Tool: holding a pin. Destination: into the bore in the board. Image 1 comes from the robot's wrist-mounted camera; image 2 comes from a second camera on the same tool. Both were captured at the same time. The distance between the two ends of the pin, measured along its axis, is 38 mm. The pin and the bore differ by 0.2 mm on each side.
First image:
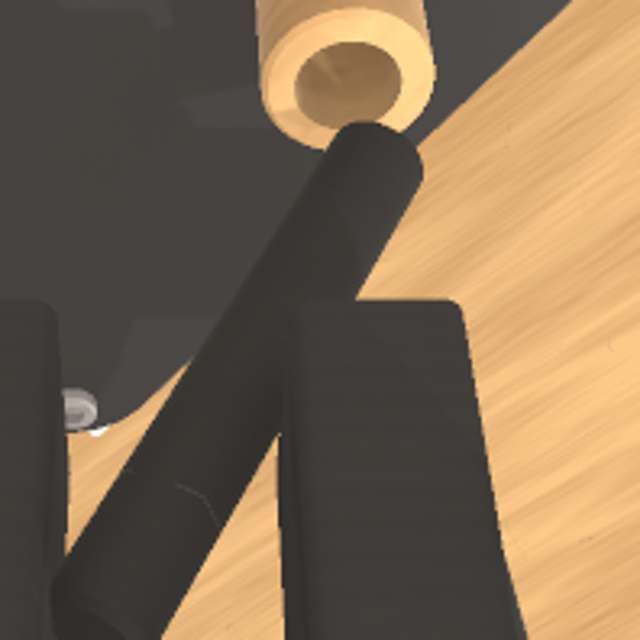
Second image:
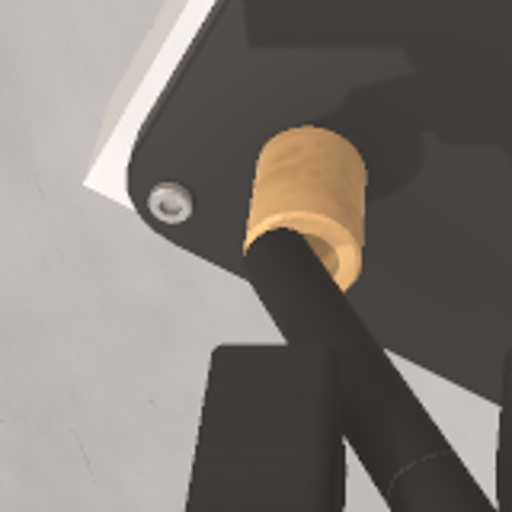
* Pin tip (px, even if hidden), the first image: (380, 156)
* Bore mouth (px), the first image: (347, 86)
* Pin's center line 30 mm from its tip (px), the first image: (164, 512)
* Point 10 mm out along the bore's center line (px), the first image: (360, 193)
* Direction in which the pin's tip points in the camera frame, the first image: [0.45, -0.72, 0.53]
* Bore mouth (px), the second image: (302, 261)
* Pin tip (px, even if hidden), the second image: (273, 254)
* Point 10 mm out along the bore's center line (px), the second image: (294, 338)
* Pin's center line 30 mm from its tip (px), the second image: (427, 487)
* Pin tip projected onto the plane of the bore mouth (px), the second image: (276, 234)
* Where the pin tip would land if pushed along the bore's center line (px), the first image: (376, 127)

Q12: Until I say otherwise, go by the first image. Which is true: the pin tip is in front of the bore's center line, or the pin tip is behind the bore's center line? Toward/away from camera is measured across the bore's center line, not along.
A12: Behind

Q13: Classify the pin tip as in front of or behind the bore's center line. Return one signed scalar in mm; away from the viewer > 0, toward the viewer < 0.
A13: 3.5

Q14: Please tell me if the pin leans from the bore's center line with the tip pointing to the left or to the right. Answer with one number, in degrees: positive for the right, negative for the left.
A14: 26

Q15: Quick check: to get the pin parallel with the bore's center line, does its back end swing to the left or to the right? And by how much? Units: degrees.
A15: Right, 26 degrees
